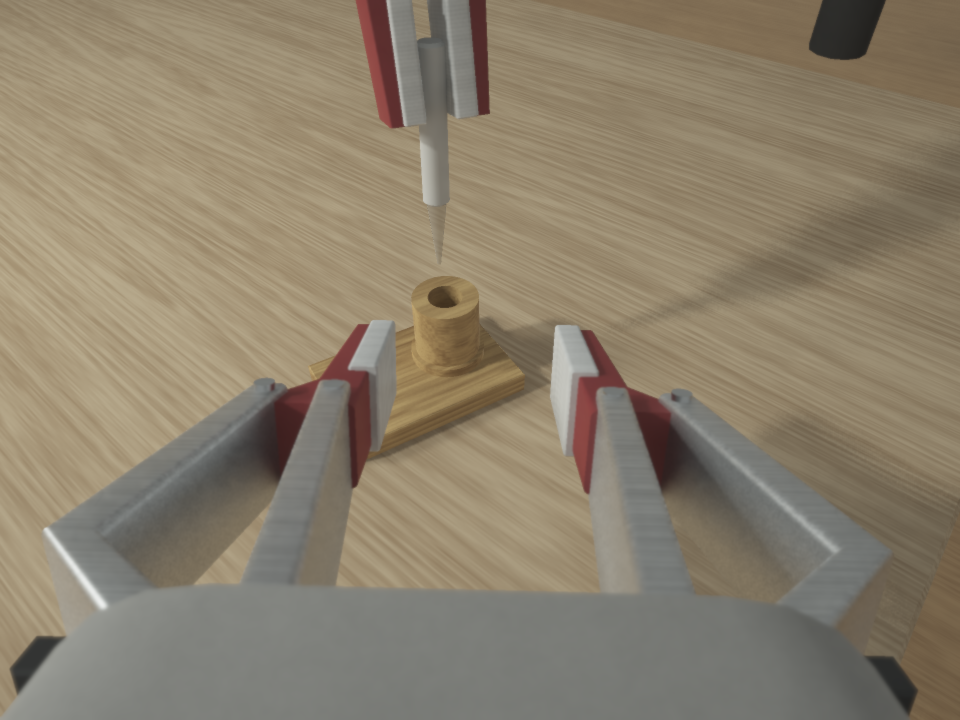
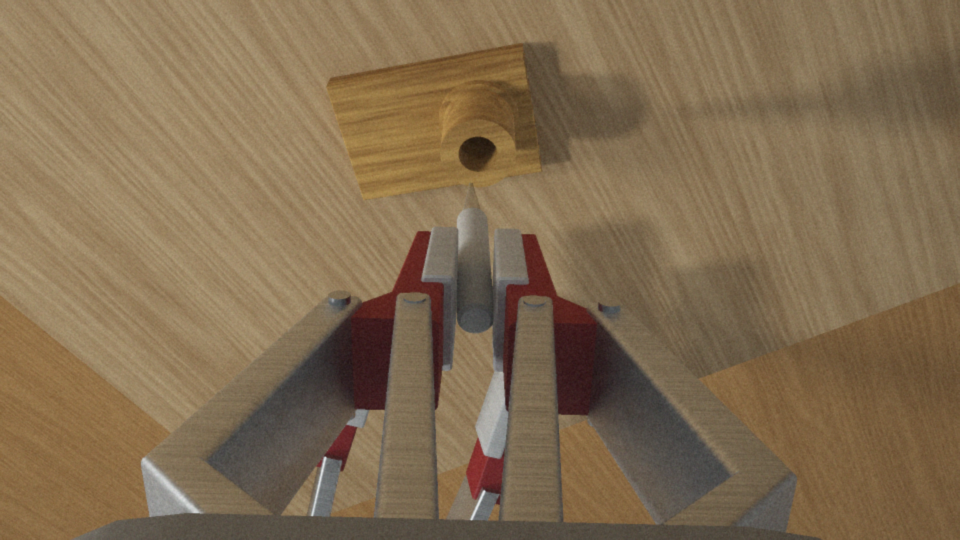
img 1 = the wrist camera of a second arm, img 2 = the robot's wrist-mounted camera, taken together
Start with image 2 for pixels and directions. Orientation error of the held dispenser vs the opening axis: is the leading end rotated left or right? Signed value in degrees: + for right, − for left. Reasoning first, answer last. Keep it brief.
Leading end at (471, 184)
50 mm back along its center line: (473, 261)
If it were straight, that would be at (467, 274)
The difference has a component of 6.0 px right
At about 3.56 px/mm, that's 6.0 / 3.56 = 1.7 mm
Its rear end leans asin(1.7 / 50) = 2° that way, so its leading end points left
So: -2
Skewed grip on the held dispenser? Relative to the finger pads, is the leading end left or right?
left
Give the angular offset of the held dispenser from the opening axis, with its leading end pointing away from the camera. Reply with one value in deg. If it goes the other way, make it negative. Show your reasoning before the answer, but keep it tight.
Leading end at (471, 184)
50 mm back along its center line: (473, 261)
If it were straight, that would be at (467, 274)
The difference has a component of 11.9 px towards the camera
At about 2.86 px/mm, that's 11.9 / 2.86 = 4.2 mm
Its rear end leans asin(4.2 / 50) = 5° that way, so its leading end points away from the camera
So: 5
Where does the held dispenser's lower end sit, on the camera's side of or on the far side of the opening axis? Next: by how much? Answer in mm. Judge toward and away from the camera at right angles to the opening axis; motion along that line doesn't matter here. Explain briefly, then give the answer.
Image 2: leading end at (471, 184), opening at (478, 154)
Image 1: leading end at (439, 263), opening at (445, 296)
Let g be the gap along the axis, d the offset away from image 2's camera, and s the offset to the right in image 2
s ≈ -2.1 mm
In image 2 it looks 10.1 mm out along the axis: 0.47 g + 0.88 d + 0.01 s = 10.1
In image 1 it looks 12.4 mm out along the axis: 0.78 g - 0.61 d + 0.15 s = 12.4
Solving: g = 17.8 mm, d = 2.0 mm
So: far side, 2.0 mm
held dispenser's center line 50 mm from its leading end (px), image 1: (433, 132)
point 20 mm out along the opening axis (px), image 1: (442, 255)
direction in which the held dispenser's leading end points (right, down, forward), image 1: [0.00, 0.77, 0.64]
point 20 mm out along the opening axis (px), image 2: (477, 182)
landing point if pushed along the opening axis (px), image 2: (472, 159)
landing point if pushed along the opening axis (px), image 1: (441, 300)
